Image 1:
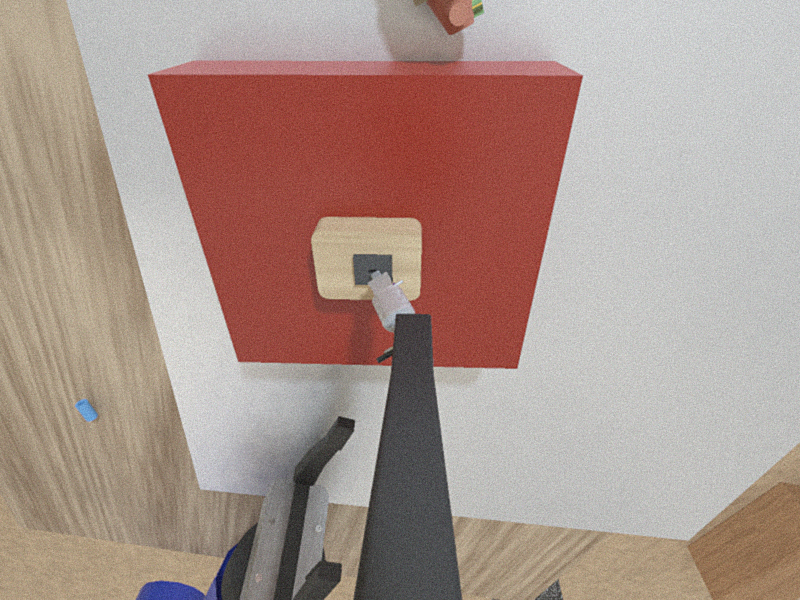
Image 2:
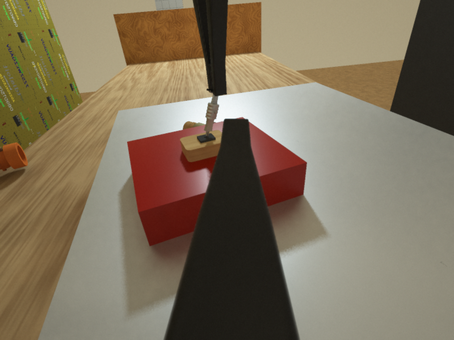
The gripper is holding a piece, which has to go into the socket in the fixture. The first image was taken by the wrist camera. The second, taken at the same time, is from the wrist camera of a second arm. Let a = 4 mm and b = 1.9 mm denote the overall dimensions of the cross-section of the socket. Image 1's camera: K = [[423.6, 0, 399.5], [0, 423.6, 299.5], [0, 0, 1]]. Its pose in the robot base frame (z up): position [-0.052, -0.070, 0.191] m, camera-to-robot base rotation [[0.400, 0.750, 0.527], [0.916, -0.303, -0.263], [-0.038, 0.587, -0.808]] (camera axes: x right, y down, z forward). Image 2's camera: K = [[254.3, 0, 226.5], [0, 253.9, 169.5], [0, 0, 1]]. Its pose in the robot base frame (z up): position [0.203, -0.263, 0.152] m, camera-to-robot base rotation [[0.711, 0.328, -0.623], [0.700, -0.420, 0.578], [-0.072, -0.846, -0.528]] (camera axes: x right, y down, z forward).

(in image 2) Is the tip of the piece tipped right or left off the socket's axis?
left
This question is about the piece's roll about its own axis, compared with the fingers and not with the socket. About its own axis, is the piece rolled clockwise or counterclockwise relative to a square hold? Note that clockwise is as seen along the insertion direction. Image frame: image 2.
counterclockwise
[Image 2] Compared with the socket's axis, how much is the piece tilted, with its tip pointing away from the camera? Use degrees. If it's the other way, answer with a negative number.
-7
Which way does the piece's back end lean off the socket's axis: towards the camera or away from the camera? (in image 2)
away
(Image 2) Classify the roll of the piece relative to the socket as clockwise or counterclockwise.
counterclockwise
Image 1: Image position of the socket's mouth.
[373, 271]
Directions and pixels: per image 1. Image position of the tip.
[375, 273]
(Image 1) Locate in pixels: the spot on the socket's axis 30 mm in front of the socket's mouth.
[365, 318]
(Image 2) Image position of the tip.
[206, 135]
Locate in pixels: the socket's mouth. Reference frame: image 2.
[206, 136]
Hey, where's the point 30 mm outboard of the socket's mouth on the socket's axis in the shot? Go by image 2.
[202, 106]
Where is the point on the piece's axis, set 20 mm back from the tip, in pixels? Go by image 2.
[211, 115]
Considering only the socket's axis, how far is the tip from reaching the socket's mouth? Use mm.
1.2 mm
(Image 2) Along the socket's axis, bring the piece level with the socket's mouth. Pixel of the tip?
[207, 136]
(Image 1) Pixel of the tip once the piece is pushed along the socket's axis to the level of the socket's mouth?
[375, 272]
